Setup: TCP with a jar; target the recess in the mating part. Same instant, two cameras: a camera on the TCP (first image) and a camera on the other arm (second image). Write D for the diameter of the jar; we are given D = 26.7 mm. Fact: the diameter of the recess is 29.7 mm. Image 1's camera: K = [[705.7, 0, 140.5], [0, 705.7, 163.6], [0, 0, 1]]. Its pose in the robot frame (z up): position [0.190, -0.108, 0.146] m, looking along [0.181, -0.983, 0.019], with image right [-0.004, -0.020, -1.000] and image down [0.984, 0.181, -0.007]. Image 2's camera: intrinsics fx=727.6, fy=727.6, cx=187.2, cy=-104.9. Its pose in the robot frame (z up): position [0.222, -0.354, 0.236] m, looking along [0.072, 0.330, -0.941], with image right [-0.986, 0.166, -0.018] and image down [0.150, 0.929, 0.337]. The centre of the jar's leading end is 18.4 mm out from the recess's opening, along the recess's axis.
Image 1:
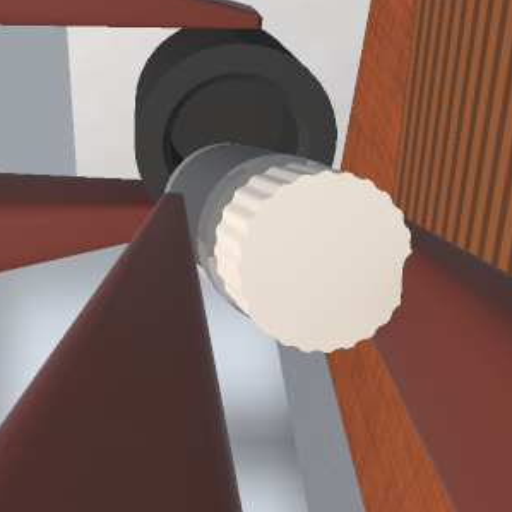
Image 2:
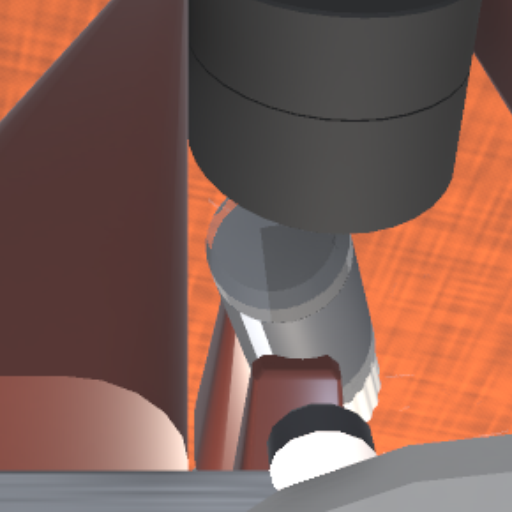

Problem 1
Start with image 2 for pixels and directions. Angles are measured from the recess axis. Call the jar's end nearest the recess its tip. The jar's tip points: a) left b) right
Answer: a

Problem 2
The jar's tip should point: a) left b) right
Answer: b

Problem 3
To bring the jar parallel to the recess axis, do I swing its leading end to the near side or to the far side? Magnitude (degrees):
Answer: 12° to the far side

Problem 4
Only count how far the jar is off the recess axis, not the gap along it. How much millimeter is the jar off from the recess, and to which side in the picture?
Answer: 7 mm to the left

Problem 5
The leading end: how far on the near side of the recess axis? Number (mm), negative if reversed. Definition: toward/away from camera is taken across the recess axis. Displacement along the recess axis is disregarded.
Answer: 6

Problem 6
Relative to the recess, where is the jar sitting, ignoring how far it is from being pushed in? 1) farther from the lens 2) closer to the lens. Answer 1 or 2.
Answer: 2
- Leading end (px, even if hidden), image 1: [223, 206]
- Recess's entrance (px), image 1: [235, 144]
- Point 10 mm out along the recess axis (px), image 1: [241, 159]
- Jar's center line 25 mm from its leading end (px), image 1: [262, 227]
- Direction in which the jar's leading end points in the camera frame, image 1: [-0.16, -0.09, 0.98]
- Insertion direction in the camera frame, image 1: [0.00, -0.34, 0.94]
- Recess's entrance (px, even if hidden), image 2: [317, 131]
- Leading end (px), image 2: [274, 230]
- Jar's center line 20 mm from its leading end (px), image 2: [294, 292]
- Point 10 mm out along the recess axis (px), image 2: [314, 175]
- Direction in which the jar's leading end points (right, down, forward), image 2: [-0.25, -0.84, -0.49]
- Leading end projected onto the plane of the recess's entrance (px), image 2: [278, 148]
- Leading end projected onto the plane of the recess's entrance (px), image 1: [214, 174]
